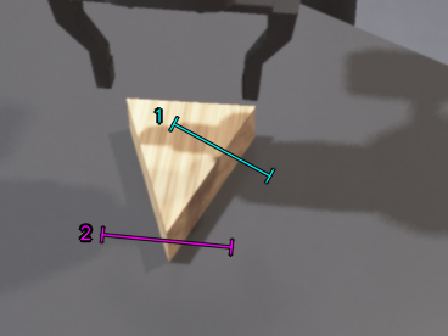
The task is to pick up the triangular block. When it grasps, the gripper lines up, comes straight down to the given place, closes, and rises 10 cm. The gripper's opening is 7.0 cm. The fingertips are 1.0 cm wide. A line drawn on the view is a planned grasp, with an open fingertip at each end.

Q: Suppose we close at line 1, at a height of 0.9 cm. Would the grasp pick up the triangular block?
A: No.
